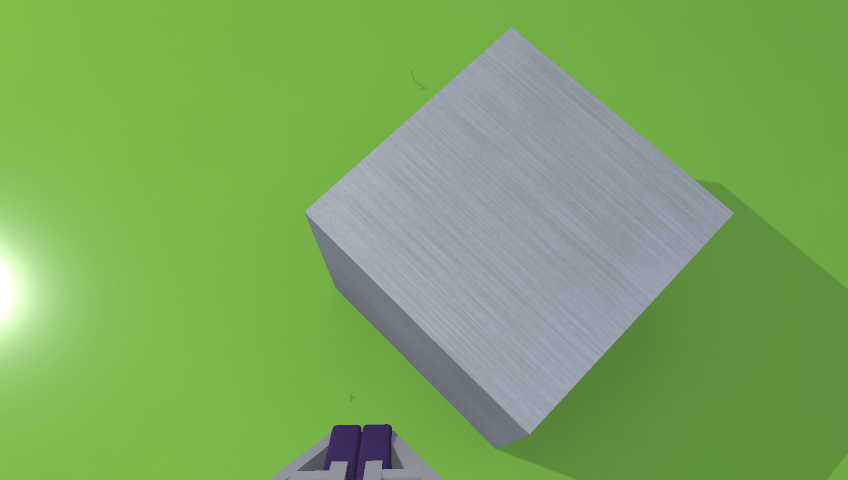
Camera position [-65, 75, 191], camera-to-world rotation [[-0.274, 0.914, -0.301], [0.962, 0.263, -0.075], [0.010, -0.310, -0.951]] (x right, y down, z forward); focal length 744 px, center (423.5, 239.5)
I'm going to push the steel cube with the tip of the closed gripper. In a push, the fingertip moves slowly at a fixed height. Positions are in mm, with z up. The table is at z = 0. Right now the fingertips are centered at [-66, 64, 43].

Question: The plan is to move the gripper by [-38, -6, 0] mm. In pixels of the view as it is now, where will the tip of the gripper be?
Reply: [388, 267]

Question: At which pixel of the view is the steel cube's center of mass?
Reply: [502, 256]

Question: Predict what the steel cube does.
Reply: It slides, and turns clockwise by about 15° (seen from above).

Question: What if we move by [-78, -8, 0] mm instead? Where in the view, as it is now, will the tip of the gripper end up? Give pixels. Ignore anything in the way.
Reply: [431, 102]
